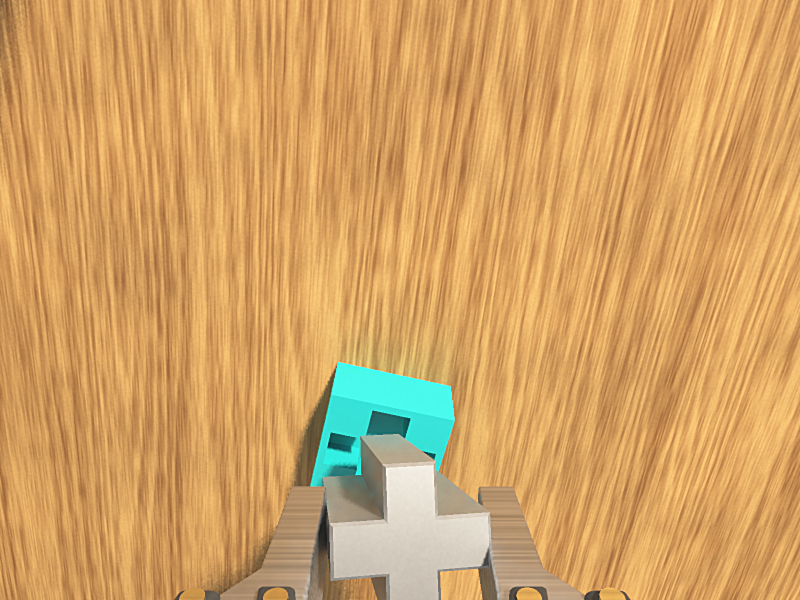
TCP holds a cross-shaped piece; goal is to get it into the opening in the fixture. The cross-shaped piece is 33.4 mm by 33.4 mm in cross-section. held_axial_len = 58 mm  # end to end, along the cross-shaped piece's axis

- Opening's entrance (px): (379, 458)
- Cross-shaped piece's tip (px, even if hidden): (380, 492)
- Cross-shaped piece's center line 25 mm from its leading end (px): (391, 511)
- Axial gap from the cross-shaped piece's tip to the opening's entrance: 21.8 mm
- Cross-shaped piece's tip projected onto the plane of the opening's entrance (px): (383, 448)
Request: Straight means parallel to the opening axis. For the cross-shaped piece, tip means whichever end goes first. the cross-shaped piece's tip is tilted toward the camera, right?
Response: no
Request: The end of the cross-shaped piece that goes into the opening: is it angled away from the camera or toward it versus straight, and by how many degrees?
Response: Away from the camera, 29°
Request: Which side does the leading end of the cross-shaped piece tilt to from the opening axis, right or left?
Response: Left
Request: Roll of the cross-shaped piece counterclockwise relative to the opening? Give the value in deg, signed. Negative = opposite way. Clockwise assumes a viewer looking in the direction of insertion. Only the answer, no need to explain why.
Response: 14
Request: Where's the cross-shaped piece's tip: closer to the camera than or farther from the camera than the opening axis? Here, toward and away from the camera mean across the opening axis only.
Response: Closer
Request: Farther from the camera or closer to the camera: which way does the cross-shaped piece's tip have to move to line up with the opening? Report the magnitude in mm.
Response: 4.0 mm farther
